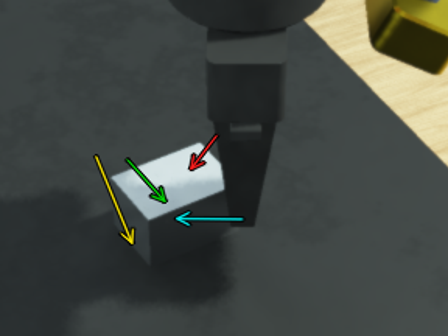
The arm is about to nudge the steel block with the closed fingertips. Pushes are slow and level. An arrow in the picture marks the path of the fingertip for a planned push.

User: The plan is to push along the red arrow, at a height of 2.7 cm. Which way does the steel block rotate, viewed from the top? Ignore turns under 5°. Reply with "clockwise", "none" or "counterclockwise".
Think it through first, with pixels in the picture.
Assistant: The push goes from (216, 135) to (191, 168).
In the picture, it goes mostly down.
The center of mass is at (175, 204). Projected to the push's height, it's at (175, 189).
The push's line passes through the center of mass.
Pushing down, through the center of mass, slides it with almost no turn.
Answer: none
